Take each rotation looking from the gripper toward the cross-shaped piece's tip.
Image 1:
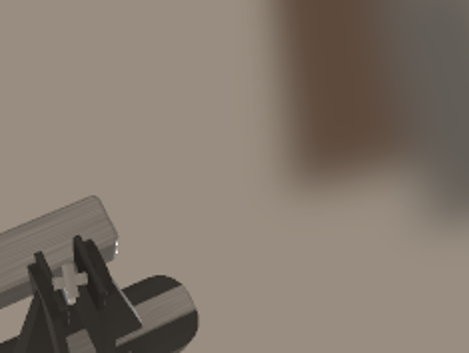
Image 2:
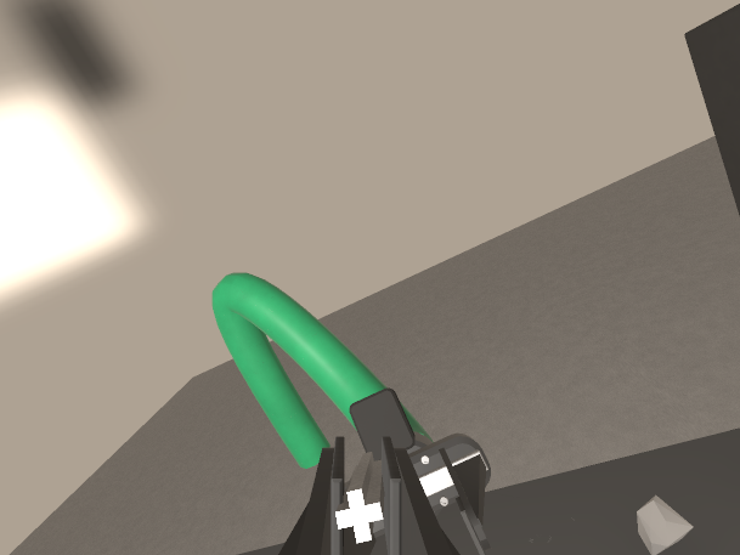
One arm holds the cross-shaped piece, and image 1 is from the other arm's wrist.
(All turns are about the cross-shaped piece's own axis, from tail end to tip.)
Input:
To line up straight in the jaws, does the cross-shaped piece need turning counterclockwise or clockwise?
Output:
Clockwise
